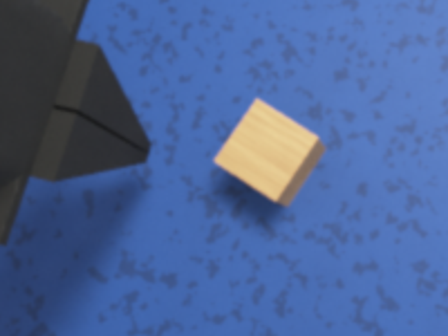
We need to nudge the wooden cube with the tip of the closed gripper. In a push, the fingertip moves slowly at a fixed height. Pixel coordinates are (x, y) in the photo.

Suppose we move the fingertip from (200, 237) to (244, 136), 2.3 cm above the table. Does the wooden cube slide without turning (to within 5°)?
No
